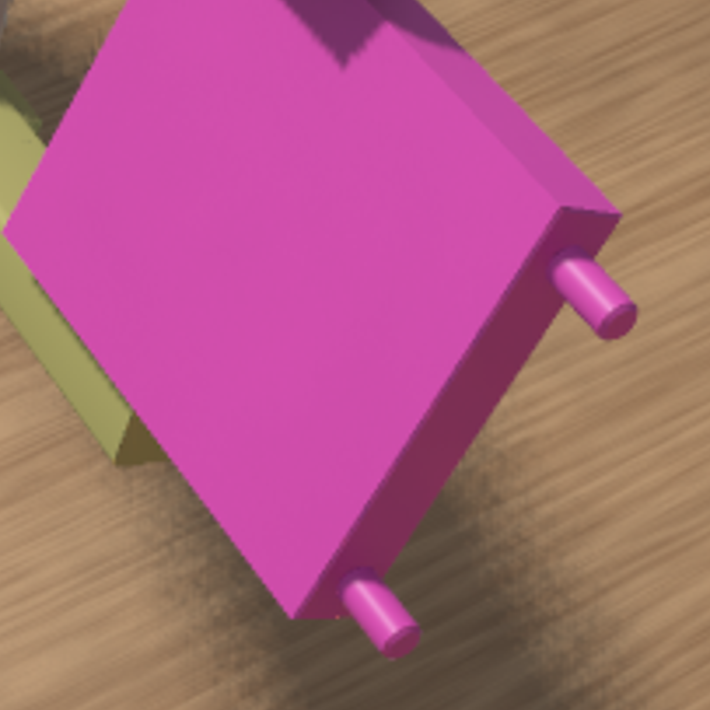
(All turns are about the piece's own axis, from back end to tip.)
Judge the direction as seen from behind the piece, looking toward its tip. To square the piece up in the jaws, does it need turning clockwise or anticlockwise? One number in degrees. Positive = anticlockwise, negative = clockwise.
-12
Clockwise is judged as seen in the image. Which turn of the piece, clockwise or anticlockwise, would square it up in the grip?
Anticlockwise
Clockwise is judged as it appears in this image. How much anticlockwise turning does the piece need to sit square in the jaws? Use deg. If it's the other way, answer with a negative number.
12
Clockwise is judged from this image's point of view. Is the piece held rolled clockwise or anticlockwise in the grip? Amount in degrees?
Clockwise, 12°
